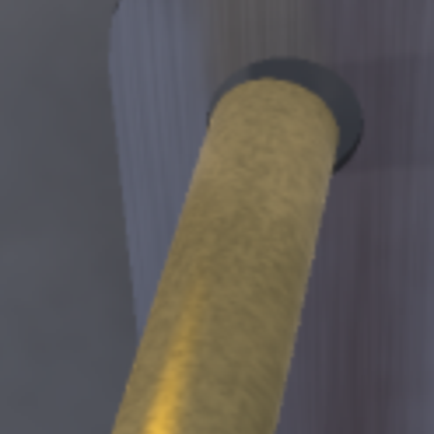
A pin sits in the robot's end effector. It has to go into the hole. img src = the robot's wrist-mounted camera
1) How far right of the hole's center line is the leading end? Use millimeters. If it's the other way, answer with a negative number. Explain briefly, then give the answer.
Leading end at x=273, y=132, hole at x=284, y=125
Gap along the axis ≈ 1.0 mm
Pushed straight in, it lands at x=274, y=127
Its miss has a component of 9.9 px left
Scale that way ≈ 9.87 px/mm
Offset = 9.9 / 9.87 = 1.0 mm
Answer: -1.0
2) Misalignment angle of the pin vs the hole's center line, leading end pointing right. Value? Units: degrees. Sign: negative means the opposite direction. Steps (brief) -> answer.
Leading end at x=273, y=132
30 mm back along its center line: x=219, y=337
If it were straight, that would be at x=261, y=327
The difference has a component of 41.3 px left
At about 11.49 px/mm, that's 41.3 / 11.49 = 3.6 mm
Its tail end leans asin(3.6 / 30) = 7° that way, so its leading end points right
Answer: +7
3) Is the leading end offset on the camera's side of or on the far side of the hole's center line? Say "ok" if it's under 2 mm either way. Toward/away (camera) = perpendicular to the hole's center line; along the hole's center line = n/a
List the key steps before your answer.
Leading end at x=273, y=132, hole at x=284, y=125
Gap along the axis ≈ 1.0 mm
Pushed straight in, it lands at x=274, y=127
Its miss has a component of 2.2 px away from the camera
Scale that way ≈ 8.25 px/mm
Offset = 2.2 / 8.25 = 0.3 mm
Answer: ok
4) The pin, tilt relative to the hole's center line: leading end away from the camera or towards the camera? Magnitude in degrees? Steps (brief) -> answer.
Leading end at x=273, y=132
30 mm back along its center line: x=219, y=337
If it were straight, that would be at x=261, y=327
The difference has a component of 14.4 px away from the camera
At about 8.57 px/mm, that's 14.4 / 8.57 = 1.7 mm
Its tail end leans asin(1.7 / 30) = 3° that way, so its leading end points towards the camera
Answer: 3° towards
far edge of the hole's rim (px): x=280, y=188
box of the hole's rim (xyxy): [206, 57, 362, 188]
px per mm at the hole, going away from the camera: 8.3
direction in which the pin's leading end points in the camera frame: [0.23, -0.69, 0.69]
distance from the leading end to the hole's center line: 1.0 mm
